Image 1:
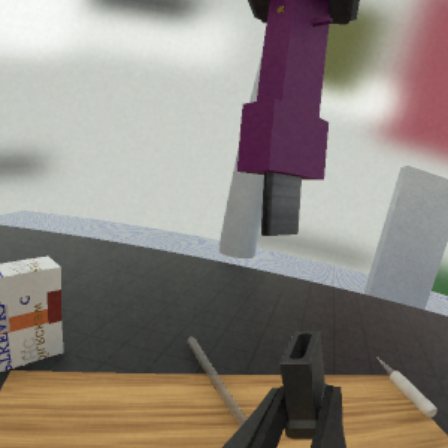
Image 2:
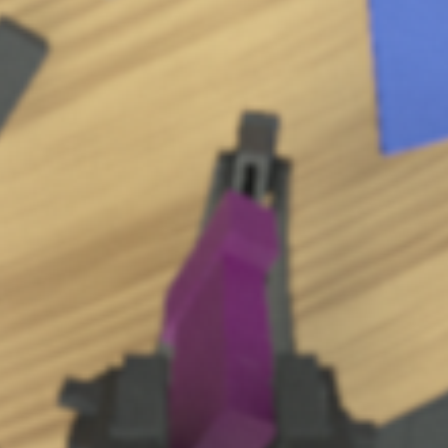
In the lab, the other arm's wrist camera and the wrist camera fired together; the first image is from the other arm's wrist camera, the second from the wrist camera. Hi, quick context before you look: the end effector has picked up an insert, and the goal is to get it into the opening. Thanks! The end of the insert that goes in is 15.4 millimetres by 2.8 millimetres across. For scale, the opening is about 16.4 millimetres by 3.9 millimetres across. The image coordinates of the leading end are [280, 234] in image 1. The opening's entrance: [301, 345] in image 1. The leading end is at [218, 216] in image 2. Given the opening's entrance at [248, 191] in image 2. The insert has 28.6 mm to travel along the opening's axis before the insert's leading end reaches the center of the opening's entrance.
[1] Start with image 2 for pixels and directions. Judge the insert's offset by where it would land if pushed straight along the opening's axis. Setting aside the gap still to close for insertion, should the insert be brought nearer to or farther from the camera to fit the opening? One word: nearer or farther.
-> farther
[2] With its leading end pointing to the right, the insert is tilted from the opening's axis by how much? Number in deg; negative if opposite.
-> -6
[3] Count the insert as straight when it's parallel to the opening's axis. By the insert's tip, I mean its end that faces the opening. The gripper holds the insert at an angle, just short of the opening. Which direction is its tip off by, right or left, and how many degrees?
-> Left, 6 degrees
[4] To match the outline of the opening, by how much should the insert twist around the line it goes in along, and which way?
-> Anticlockwise, 22°.
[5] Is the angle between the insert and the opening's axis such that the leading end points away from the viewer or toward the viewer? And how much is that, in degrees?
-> away, 6°
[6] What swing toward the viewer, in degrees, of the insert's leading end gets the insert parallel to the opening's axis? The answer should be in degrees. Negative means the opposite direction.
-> 6
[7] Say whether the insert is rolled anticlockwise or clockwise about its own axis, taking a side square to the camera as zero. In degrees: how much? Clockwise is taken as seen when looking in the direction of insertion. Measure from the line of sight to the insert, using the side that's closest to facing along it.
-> clockwise, 29°
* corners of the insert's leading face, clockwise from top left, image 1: [260, 235], [291, 233], [298, 234], [268, 236]
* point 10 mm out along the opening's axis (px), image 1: [297, 310]
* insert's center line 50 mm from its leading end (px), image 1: [294, 59]
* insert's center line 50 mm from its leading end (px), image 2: [219, 348]
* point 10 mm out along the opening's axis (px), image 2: [244, 211]
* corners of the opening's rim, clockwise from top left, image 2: [243, 161], [260, 163], [252, 219], [236, 217]
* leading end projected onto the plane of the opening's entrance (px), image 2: [232, 155]
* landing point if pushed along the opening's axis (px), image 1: [290, 332]
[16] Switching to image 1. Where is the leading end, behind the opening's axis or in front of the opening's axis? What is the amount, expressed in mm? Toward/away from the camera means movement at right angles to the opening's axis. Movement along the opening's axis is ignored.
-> behind, 10 mm
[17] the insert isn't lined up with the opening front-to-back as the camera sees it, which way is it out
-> back, away from the camera
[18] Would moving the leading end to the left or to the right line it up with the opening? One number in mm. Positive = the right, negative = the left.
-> 3
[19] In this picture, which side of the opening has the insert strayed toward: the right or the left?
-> It has strayed toward the left.
